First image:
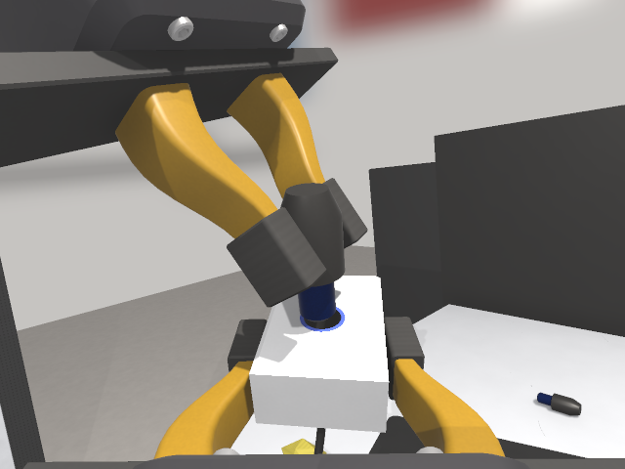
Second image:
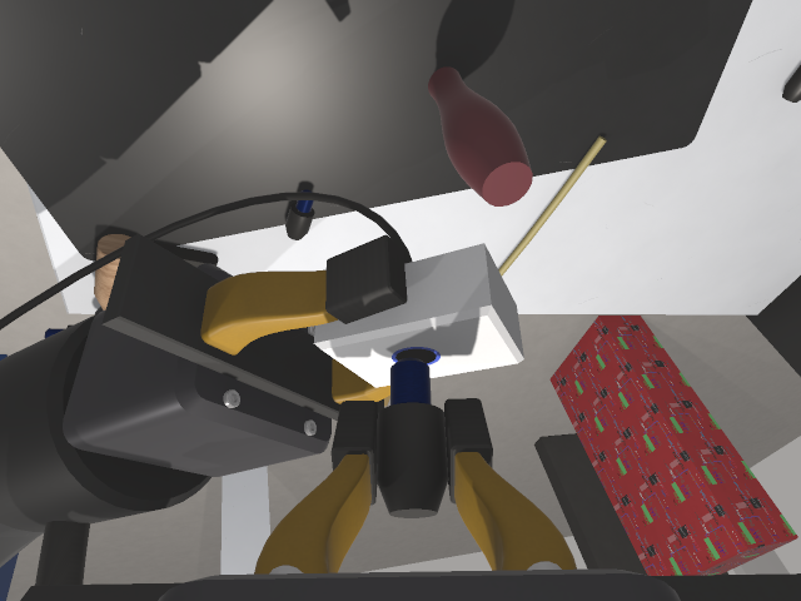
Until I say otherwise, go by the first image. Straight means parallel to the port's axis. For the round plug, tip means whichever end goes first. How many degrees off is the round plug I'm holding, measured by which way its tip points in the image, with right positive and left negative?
2.5°
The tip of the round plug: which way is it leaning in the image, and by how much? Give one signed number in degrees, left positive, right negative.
-2.5°
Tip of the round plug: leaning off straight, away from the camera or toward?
Toward
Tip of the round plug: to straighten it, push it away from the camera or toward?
Away
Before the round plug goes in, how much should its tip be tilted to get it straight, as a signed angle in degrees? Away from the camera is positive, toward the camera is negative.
+1.7°
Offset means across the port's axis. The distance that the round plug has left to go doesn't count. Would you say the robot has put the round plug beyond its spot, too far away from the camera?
No
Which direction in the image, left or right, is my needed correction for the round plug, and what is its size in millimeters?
Right, 1 mm
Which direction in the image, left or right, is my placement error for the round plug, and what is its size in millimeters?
Left, 1 mm
